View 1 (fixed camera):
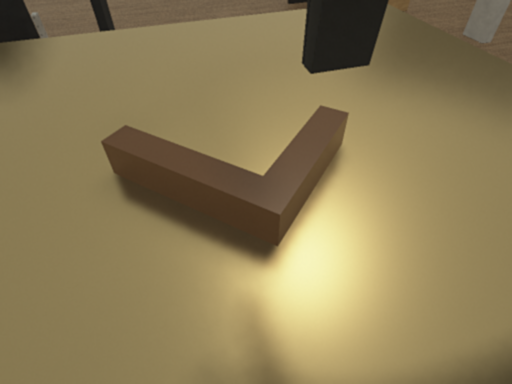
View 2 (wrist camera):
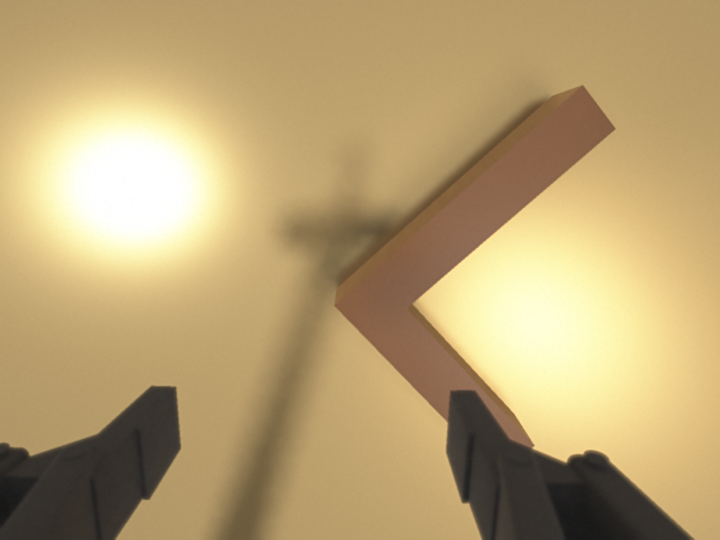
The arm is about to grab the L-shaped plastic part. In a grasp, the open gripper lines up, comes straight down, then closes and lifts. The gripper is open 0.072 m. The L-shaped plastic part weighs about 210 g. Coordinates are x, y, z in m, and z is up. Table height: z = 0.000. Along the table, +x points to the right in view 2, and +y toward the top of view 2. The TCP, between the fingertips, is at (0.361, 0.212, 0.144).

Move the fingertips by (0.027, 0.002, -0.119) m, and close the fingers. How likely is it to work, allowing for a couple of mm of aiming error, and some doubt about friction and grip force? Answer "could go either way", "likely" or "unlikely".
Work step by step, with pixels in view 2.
Open fingertips: (317, 291) and (455, 293)
Their height above the table: 0.025 m
Way in: clear.
The fingers overlap it by 0.009 m from their tips.
Width at the pads: 0.052 m
Once gripped, the pads press on it about 20° from head-on.
Weight: about 210 g
Center of mass: (455, 287), 0.039 m horizontally from the middle of where it's gripped
The pads can hold that.
Answer: likely

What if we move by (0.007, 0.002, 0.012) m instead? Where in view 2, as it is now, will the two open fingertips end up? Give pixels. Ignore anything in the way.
(191, 436) and (487, 440)

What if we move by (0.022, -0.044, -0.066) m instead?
(298, 426) and (464, 428)

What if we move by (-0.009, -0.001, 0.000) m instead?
(146, 420) and (414, 424)
